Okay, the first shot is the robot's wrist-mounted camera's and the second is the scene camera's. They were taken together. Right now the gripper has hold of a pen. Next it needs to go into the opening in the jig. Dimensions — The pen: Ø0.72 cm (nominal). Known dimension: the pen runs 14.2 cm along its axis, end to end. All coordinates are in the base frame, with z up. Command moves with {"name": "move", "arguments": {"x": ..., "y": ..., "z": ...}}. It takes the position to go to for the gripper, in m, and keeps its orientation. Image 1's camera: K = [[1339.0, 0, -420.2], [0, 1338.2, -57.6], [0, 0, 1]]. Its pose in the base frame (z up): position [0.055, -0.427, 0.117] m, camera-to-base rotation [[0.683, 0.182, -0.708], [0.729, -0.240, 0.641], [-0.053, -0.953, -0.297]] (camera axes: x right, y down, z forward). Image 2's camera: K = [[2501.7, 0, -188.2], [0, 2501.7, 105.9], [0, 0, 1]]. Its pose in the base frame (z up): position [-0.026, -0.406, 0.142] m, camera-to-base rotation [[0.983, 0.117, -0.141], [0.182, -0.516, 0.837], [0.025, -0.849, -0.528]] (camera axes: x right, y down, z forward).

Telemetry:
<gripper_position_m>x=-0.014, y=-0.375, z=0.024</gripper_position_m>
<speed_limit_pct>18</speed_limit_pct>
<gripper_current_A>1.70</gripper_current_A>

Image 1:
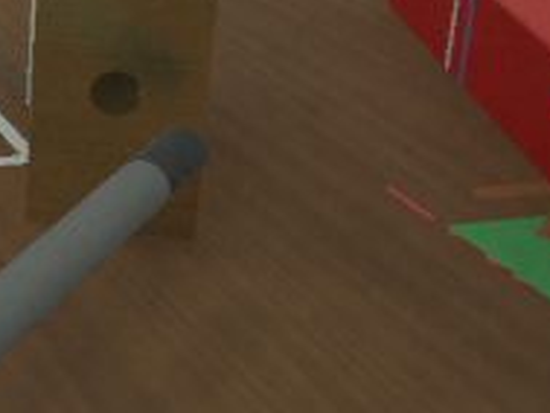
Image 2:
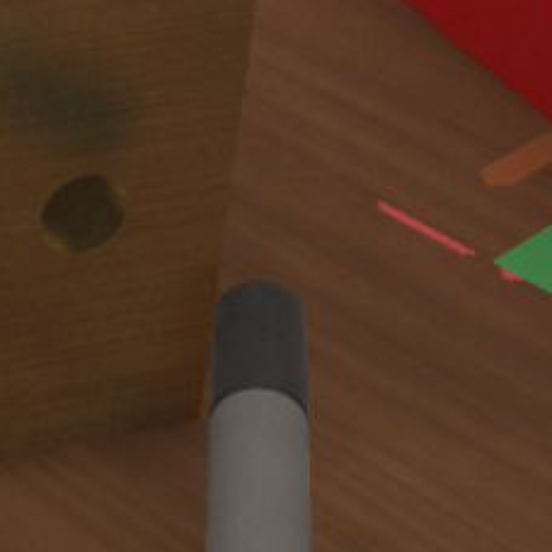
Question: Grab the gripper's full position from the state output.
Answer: x=-0.014, y=-0.375, z=0.024

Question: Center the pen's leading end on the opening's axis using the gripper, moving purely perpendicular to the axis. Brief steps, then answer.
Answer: Now at x=-0.014, y=-0.375, z=0.024
Move by x=-0.008, y=-0.004, z=0.002
x: -0.014 - 0.008 = -0.022
y: -0.375 - 0.004 = -0.379
z: 0.024 + 0.002 = 0.026
Final answer: {"name": "move", "arguments": {"x": -0.022, "y": -0.379, "z": 0.026}}
